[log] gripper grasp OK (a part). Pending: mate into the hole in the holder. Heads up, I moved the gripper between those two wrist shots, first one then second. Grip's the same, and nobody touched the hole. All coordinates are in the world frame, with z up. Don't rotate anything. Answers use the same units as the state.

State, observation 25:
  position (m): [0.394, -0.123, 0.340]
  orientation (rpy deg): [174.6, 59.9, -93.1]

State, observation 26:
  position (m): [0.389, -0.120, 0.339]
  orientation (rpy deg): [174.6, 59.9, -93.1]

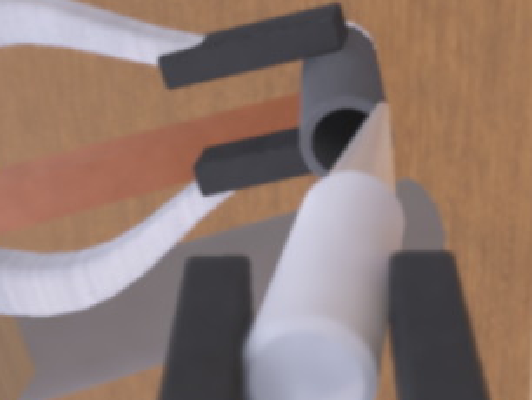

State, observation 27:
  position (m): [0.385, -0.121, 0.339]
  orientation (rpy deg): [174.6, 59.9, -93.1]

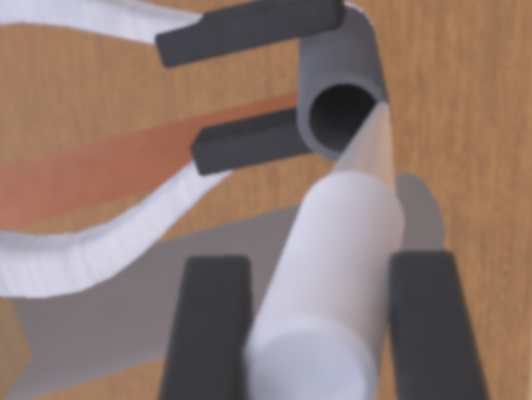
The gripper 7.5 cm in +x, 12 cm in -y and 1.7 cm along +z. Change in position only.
[0.075, -0.120, 0.017]

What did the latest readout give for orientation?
[174.6, 59.9, -93.1]

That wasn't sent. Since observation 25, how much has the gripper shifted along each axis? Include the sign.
[-0.009, 0.002, -0.001]
